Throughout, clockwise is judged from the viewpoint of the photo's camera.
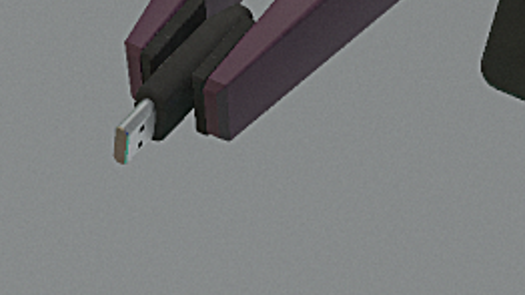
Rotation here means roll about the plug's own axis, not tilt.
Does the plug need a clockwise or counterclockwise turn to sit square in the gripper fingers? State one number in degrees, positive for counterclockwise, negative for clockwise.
9
